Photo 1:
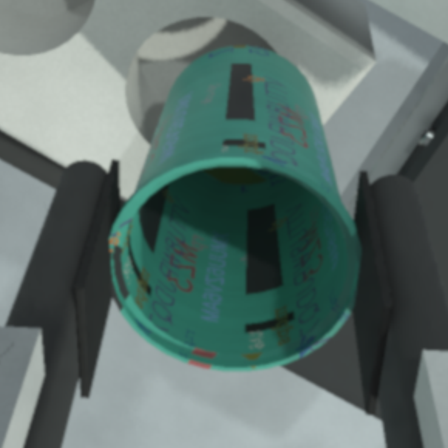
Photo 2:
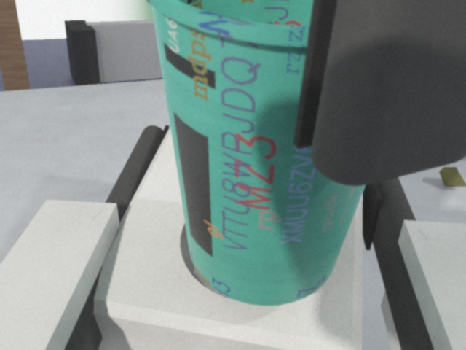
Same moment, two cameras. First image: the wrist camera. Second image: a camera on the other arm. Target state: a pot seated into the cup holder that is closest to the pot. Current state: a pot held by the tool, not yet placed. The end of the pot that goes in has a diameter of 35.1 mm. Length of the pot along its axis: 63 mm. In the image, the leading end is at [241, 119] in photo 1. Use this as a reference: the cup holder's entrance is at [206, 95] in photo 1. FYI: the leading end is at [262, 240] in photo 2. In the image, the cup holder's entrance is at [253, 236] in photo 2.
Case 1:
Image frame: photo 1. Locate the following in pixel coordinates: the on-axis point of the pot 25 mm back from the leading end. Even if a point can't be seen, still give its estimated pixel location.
[238, 170]

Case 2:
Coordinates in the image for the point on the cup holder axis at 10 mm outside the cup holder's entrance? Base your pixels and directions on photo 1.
[204, 115]

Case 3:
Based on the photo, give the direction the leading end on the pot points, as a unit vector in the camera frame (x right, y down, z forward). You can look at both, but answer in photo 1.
[0.07, -0.54, 0.84]

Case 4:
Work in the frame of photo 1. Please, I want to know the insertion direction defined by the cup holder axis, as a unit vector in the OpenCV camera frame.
[0.09, -0.57, 0.82]

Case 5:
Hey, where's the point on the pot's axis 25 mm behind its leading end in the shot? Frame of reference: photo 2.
[271, 160]

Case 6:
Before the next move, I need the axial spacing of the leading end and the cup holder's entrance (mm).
9

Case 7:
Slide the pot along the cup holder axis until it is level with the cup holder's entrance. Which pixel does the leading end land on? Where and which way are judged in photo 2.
[262, 262]

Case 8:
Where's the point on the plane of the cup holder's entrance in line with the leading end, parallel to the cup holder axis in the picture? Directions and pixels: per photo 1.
[242, 101]

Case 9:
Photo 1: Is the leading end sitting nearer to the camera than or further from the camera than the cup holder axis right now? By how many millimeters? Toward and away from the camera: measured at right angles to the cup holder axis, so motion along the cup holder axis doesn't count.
1 mm further

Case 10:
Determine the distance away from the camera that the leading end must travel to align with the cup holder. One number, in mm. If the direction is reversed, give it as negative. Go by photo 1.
-1

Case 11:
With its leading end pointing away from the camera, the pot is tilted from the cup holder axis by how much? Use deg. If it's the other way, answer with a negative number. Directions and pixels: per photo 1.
3
